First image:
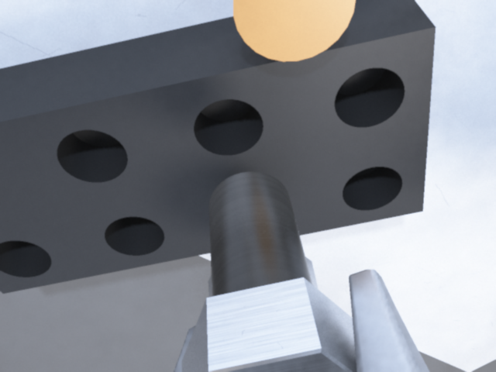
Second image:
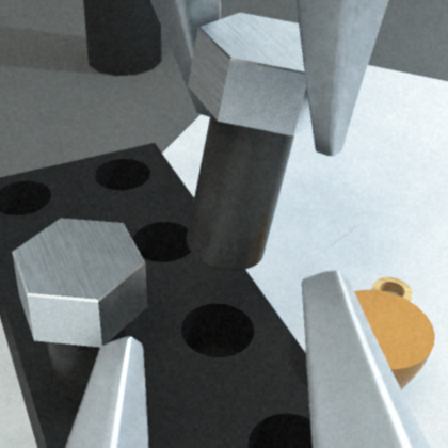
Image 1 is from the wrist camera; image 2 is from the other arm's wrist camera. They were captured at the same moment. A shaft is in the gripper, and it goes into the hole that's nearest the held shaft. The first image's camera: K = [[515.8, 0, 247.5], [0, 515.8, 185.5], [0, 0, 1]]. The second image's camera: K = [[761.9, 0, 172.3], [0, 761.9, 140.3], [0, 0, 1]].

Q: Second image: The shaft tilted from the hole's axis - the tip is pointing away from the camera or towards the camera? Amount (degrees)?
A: Towards, 3°

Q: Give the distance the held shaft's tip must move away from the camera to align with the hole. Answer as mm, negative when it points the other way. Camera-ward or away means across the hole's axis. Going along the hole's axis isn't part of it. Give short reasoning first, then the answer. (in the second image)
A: The second image: tip at (224, 247), hole at (217, 329)
The first image: tip at (249, 203), hole at (228, 128)
Let g be the gap along the axis, d the offset away from the second image's camera, and s the offset to the right in the second image
s ≈ 1.7 mm
In the second image it looks 25.4 mm out along the axis: 0.69 g + 0.72 d = 25.4
In the first image it looks 3.8 mm across the axis (right is positive): -0.95 d + 0.32 s = 3.8
Solving: g = 40.4 mm, d = -3.4 mm
=> 3.4

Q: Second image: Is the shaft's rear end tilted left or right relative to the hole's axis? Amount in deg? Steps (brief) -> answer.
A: Tip at (224, 247)
50 mm back along its center line: (255, 110)
If it were straight, that would be at (228, 112)
The difference has a component of 27.6 px right
At about 3.51 px/mm, that's 27.6 / 3.51 = 7.9 mm
Its rear end leans asin(7.9 / 50) = 9° that way, so its tip points left
=> Right, 9°
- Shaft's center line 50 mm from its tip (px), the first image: (268, 330)
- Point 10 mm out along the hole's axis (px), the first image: (230, 145)
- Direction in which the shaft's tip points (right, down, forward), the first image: [-0.09, -0.55, 0.83]
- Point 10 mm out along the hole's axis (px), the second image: (218, 308)
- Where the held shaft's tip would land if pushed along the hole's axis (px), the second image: (222, 336)
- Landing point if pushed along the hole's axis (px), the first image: (238, 126)

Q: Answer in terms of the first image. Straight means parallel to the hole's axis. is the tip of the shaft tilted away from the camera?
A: yes

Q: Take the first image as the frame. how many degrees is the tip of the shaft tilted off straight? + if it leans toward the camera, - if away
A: -9°

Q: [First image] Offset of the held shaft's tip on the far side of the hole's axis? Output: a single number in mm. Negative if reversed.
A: -0.4
